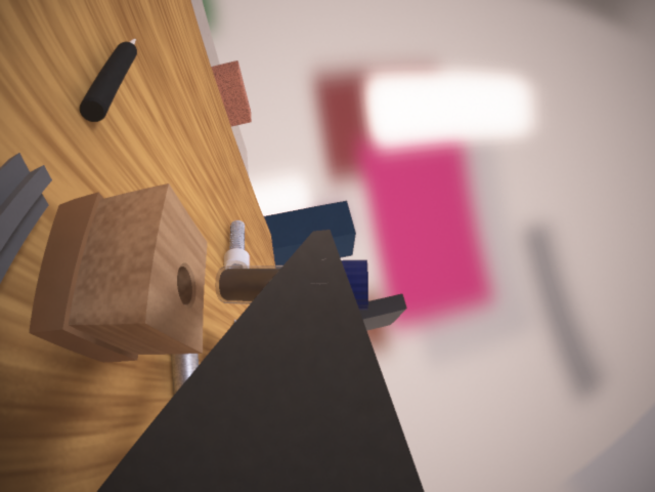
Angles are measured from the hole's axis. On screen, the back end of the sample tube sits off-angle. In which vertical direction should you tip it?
Up
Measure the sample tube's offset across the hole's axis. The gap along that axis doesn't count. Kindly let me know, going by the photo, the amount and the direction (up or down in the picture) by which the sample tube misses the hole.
Down, 1 mm
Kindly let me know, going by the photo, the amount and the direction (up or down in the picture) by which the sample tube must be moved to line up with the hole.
Up, 1 mm
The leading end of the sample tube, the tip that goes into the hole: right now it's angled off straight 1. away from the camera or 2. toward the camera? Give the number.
1
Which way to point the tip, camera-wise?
Toward the camera.
